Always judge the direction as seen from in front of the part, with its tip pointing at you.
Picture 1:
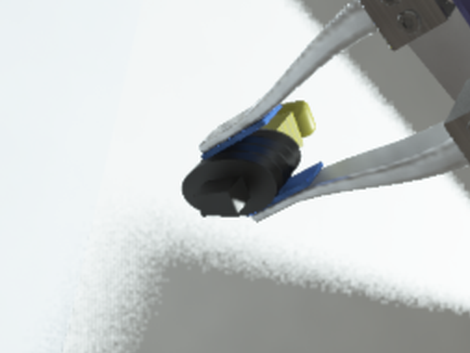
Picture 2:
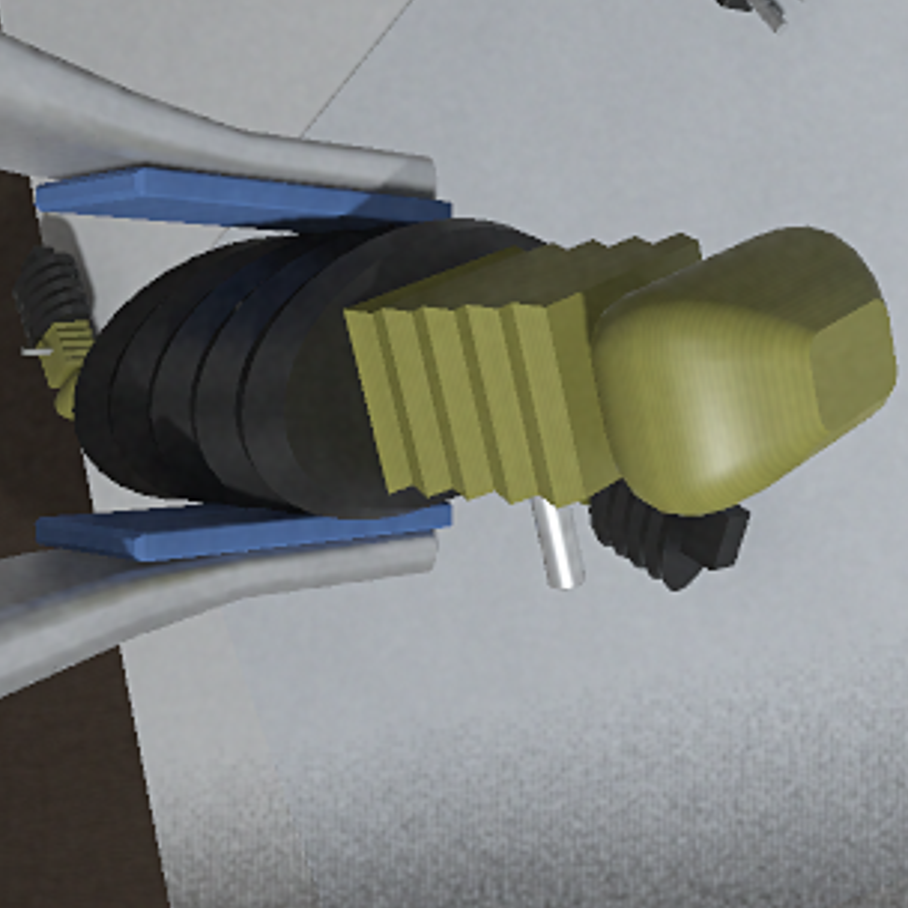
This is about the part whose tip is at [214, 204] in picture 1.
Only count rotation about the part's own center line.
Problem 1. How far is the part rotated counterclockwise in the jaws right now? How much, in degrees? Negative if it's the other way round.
-18
